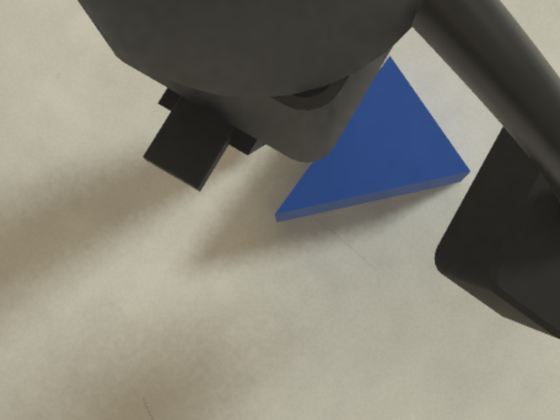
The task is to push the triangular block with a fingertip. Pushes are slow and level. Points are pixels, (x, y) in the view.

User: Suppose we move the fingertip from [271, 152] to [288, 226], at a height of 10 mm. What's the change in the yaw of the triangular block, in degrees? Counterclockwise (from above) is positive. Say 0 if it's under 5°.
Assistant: 16

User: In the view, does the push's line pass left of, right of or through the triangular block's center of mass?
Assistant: Left of it

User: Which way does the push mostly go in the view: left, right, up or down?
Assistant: down
